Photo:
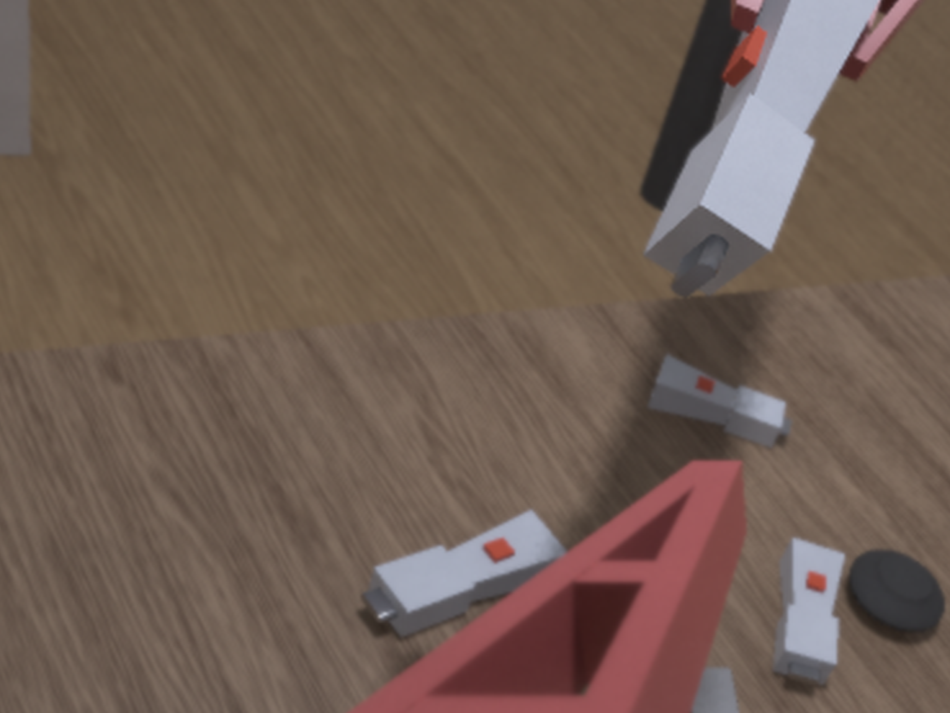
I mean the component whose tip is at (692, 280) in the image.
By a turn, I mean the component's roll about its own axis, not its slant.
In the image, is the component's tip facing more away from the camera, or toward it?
toward
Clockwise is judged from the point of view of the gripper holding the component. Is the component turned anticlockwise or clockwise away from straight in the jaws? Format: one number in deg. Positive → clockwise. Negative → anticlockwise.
-17
